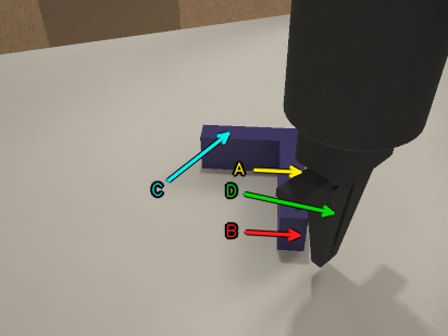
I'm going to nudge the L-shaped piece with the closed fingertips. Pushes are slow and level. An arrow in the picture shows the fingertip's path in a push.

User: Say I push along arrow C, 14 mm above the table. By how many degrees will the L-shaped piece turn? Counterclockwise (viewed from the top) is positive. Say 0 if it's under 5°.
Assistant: -34
